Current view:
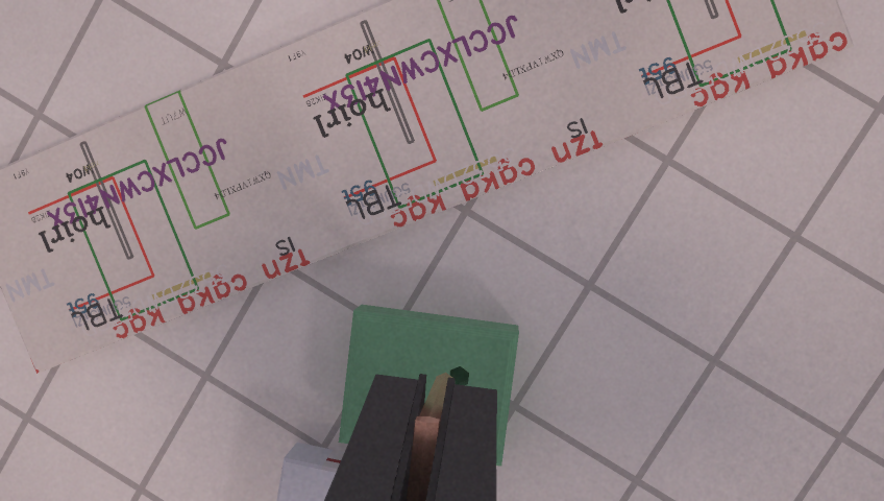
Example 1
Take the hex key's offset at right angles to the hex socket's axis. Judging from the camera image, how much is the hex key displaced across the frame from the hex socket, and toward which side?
2 mm toward the left

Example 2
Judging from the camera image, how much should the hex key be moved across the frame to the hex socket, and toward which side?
2 mm toward the right

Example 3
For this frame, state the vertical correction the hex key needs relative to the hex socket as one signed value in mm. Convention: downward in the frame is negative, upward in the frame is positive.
-1 mm

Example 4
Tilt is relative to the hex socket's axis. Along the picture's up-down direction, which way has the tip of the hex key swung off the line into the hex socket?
Downward

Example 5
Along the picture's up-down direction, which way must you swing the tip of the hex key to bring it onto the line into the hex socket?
Upward
